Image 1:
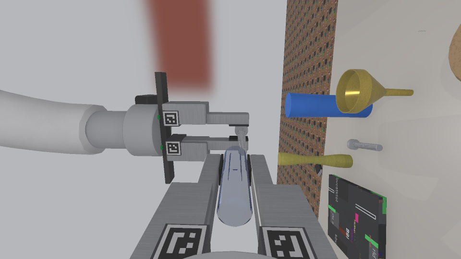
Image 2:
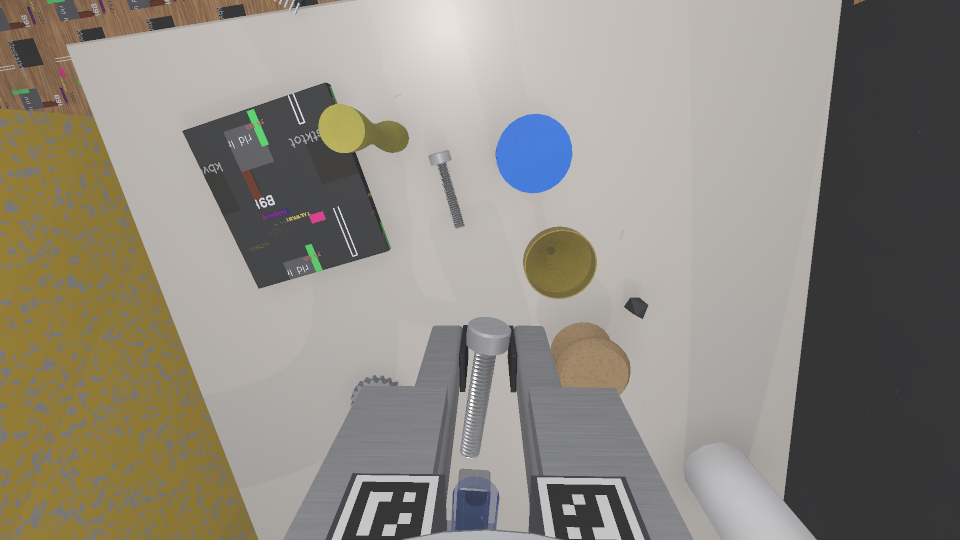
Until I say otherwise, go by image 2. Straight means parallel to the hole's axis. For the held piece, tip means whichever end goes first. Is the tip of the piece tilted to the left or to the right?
The tip is tilted to the left.
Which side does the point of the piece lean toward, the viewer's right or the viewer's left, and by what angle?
The viewer's left, 4°
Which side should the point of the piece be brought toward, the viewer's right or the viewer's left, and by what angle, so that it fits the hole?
The viewer's right, 4°
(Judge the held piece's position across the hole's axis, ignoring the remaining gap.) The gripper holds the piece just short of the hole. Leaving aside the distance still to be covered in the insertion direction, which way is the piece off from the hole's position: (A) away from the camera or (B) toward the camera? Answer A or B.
A
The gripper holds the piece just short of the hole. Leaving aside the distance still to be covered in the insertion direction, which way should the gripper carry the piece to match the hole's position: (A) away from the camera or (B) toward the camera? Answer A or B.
B
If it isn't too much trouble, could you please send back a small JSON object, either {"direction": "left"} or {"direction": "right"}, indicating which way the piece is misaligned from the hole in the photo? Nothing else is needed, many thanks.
{"direction": "left"}
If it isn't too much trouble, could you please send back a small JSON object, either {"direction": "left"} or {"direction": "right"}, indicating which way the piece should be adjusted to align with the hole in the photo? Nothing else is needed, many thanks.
{"direction": "right"}
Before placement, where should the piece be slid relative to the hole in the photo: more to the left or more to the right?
It should be slid more to the right.
